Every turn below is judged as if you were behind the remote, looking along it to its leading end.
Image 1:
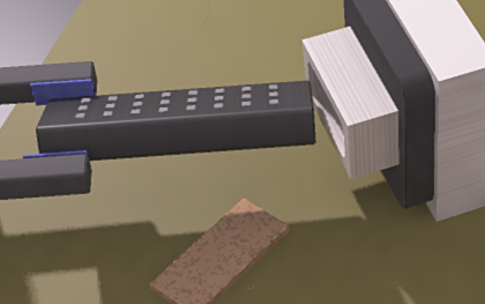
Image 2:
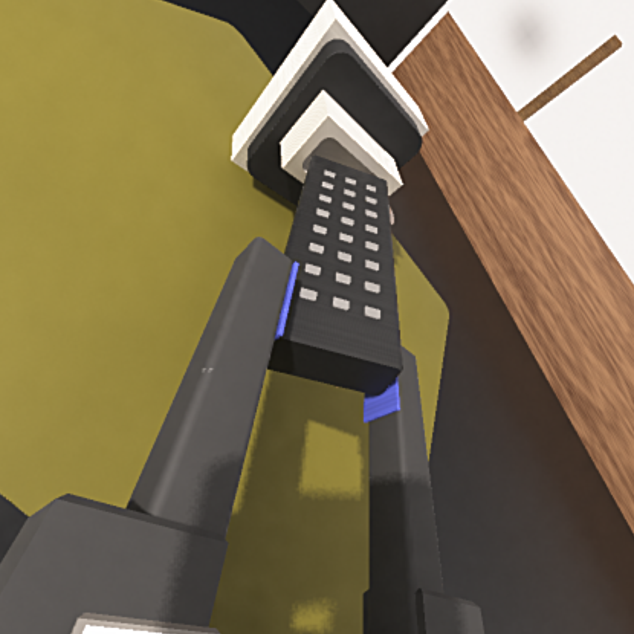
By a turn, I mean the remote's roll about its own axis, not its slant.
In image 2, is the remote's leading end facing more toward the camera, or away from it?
Away
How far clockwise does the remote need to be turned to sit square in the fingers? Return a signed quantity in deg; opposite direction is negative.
+26
